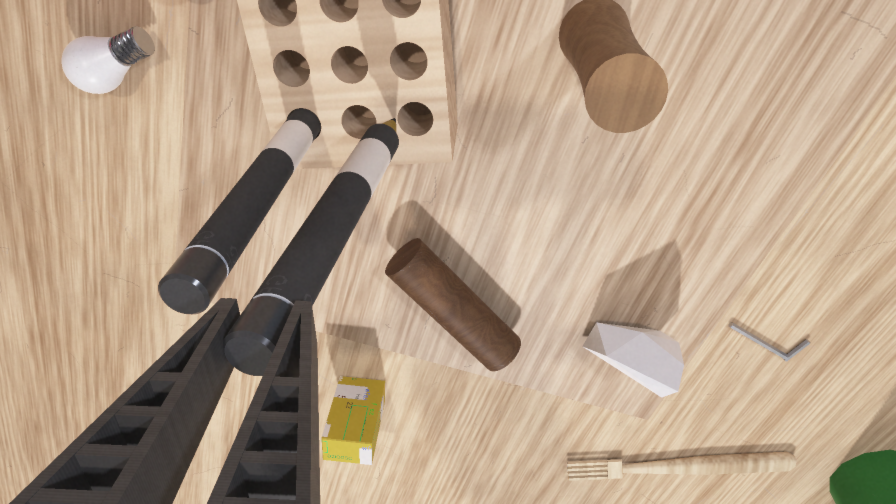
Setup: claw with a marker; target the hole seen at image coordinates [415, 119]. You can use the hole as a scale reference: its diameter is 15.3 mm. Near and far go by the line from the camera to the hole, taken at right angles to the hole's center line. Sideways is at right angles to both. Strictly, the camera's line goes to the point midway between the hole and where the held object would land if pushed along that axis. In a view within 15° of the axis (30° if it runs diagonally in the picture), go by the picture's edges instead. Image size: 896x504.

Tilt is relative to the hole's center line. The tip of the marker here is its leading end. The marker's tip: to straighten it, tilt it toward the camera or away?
Away, by 1.7°.

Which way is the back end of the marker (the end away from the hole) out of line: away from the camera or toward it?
Away from the camera

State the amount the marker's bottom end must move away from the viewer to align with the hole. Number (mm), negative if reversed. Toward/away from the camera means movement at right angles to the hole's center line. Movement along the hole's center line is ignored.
-3

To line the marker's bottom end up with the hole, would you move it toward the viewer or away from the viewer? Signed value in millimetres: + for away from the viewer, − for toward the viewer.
-3
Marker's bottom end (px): (394, 119)
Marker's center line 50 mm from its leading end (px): (363, 170)
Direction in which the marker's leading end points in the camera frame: [0.15, -0.54, 0.83]
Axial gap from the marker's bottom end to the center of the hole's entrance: 0 mm
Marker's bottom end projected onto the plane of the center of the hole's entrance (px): (394, 119)
